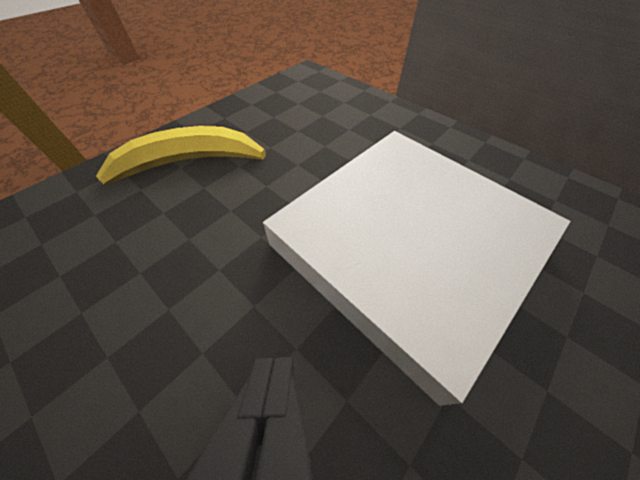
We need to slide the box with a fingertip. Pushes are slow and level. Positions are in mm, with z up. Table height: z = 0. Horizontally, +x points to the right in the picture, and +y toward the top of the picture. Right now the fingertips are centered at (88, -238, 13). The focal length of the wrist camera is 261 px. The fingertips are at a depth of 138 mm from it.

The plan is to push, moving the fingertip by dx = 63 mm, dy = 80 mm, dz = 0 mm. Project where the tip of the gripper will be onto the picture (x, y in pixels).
(376, 243)

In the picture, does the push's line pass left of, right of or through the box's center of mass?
Left of it

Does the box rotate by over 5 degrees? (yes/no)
yes

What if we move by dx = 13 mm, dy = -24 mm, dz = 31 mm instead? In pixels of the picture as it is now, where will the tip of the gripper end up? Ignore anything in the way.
(292, 428)
